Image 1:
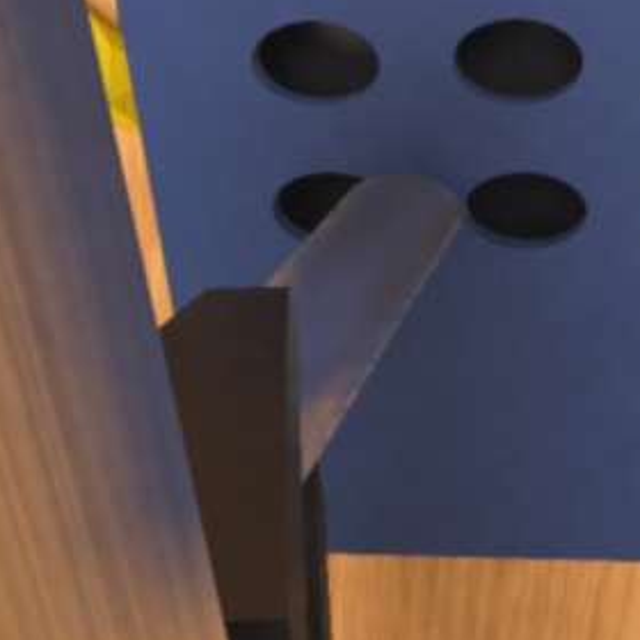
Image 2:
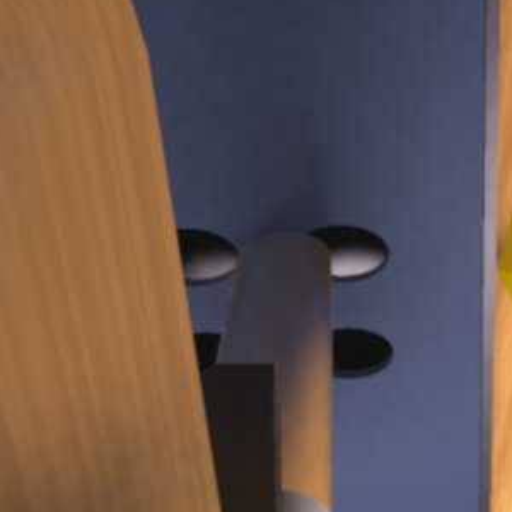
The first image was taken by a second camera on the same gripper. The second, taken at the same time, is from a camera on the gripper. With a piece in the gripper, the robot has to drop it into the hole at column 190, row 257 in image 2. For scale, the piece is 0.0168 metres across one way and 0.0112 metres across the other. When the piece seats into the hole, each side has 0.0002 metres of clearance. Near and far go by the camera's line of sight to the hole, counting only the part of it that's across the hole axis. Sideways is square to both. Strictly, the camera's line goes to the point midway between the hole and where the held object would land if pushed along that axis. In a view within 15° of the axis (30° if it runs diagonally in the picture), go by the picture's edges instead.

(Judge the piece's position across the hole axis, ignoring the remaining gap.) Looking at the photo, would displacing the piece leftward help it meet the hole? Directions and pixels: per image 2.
Yes
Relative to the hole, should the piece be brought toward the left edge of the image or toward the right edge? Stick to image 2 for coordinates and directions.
It should be brought toward the left edge.
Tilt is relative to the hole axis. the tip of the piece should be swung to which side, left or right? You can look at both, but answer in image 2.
right
